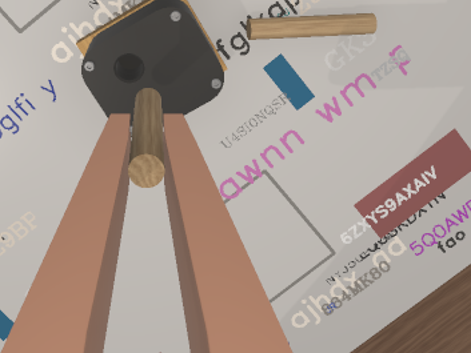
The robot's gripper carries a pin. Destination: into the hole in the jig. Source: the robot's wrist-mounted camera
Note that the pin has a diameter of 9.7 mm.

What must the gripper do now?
Move the pin 8.0 mm left and 7.4 mm closer to the camera. Then push it straight in.
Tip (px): [148, 100]
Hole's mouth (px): [129, 68]
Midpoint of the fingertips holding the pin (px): [146, 138]
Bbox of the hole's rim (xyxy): [115, 55, 142, 80]
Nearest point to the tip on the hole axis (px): [127, 80]
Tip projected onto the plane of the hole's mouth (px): [148, 86]
